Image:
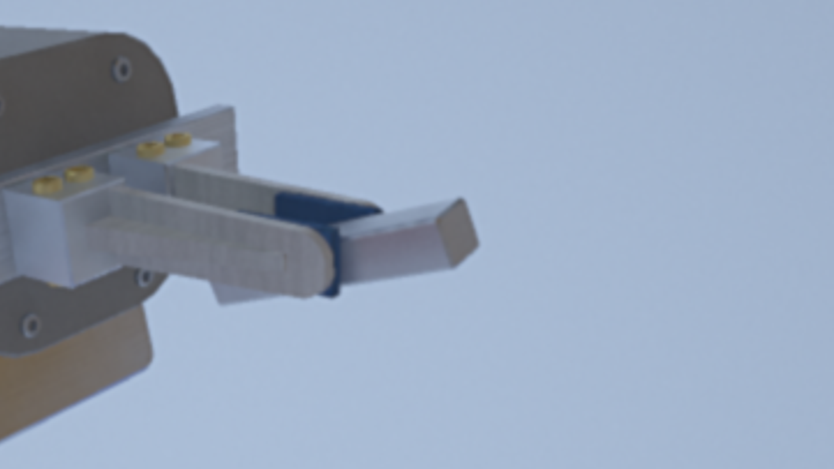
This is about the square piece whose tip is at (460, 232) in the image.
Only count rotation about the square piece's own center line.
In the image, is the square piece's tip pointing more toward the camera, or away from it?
toward
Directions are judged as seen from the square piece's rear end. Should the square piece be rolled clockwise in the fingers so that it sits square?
no
